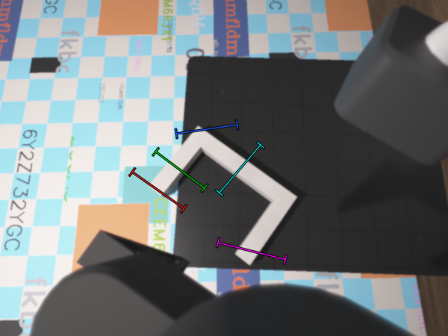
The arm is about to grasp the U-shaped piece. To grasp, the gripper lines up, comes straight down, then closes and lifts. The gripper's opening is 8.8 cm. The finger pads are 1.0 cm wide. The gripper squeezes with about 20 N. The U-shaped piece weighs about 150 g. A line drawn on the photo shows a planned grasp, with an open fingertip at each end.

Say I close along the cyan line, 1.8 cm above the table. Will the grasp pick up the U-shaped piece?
Yes.
